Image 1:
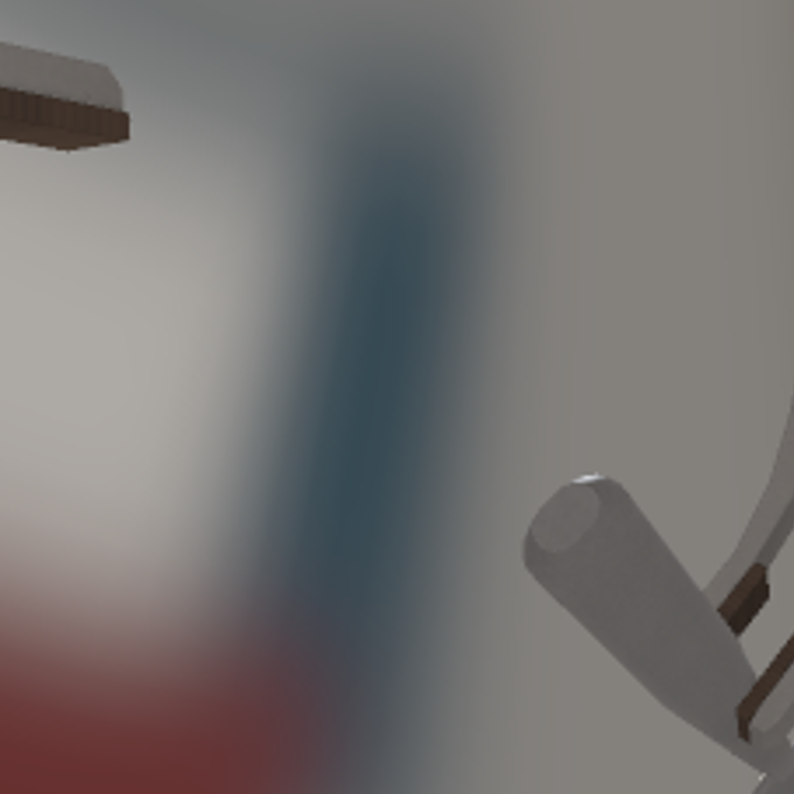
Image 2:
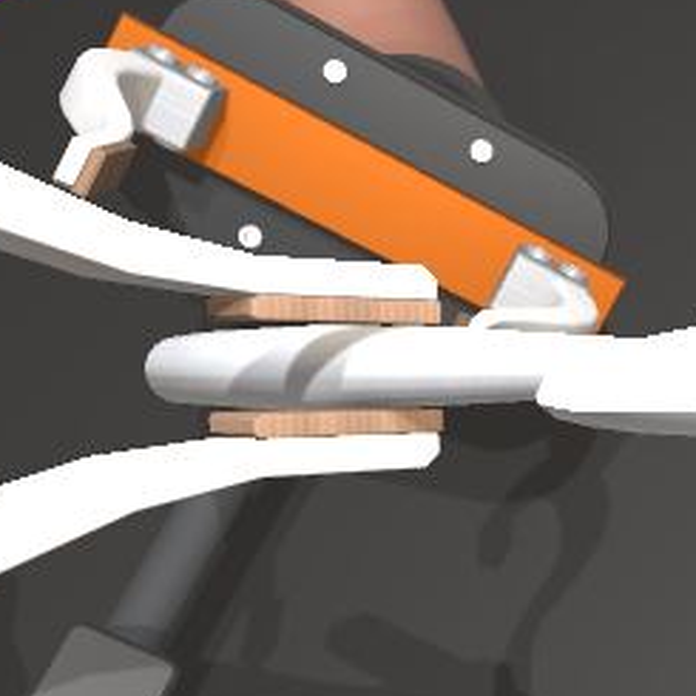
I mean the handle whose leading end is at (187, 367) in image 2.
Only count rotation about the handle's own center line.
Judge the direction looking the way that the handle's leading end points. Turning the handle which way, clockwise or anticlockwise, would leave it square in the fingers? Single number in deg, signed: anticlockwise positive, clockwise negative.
-10
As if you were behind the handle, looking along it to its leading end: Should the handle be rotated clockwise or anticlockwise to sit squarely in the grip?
Clockwise
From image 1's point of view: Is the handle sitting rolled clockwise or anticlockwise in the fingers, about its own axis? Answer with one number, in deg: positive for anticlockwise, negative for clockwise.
-10
